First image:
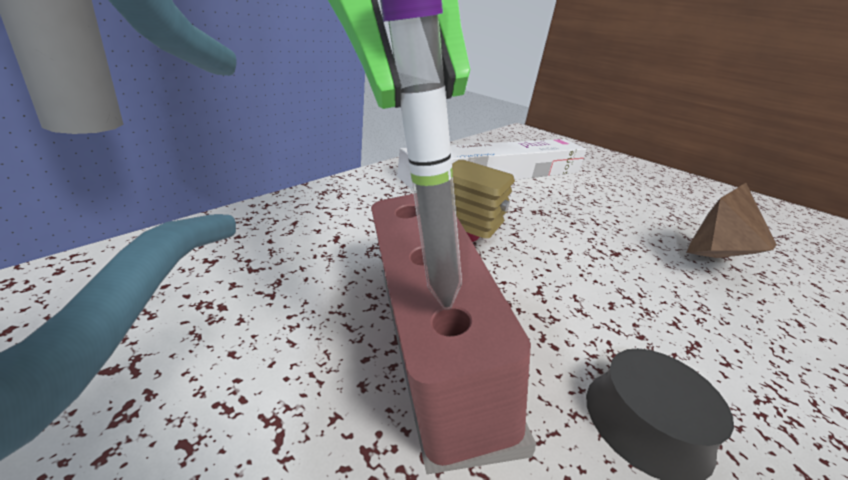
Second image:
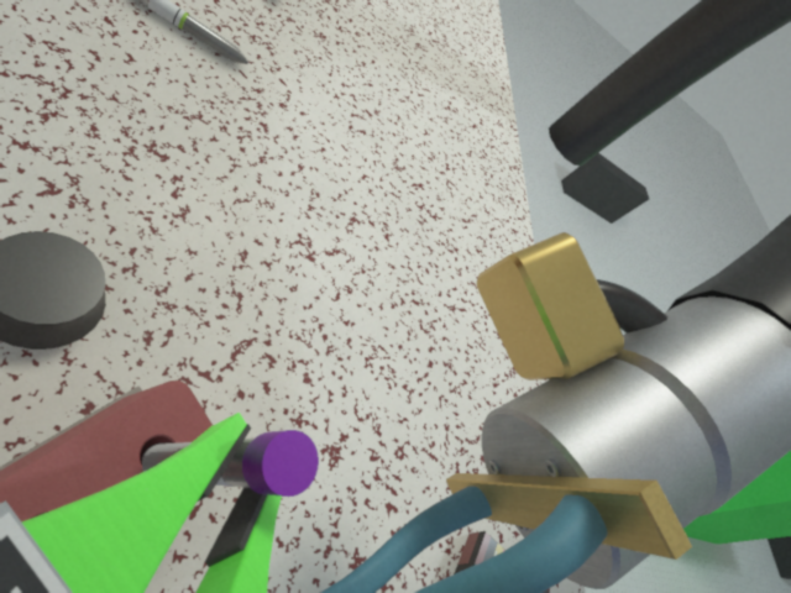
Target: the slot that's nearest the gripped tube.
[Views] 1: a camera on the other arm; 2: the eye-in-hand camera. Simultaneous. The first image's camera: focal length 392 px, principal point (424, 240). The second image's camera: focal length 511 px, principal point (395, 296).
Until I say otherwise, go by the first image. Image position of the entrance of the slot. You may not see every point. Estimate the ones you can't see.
(451, 320)
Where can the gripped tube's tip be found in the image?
(447, 307)
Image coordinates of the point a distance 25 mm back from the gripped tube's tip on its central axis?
(439, 239)
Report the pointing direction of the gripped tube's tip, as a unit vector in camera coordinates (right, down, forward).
[0.12, 0.85, 0.51]
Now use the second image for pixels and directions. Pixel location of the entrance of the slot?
(158, 454)
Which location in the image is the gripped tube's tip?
(150, 461)
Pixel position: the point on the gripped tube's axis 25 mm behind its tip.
(177, 462)
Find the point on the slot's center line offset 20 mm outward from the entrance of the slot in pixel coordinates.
(183, 451)
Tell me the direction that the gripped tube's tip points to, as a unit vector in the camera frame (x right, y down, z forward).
[-0.66, 0.23, 0.71]
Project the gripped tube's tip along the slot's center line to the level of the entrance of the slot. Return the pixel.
(148, 462)
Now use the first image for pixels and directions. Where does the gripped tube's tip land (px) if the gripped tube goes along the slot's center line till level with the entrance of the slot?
(447, 311)
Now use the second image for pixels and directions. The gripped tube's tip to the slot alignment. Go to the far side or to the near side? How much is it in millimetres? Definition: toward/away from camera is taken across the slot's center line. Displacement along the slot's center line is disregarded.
3.4 mm to the far side
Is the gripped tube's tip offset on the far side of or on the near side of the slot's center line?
near side
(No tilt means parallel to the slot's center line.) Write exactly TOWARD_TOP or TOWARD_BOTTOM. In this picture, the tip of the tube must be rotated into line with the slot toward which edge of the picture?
TOWARD_BOTTOM
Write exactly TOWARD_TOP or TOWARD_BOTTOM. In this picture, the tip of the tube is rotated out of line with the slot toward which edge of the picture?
TOWARD_TOP
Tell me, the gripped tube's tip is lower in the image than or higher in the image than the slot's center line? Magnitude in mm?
2.1 mm lower
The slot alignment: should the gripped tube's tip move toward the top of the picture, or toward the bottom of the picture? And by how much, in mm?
2.1 mm up
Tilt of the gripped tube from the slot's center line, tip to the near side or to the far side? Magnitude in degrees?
3 degrees to the far side
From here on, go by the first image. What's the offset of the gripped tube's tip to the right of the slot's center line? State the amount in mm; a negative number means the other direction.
-0.8
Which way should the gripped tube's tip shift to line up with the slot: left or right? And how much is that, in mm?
0.8 mm right
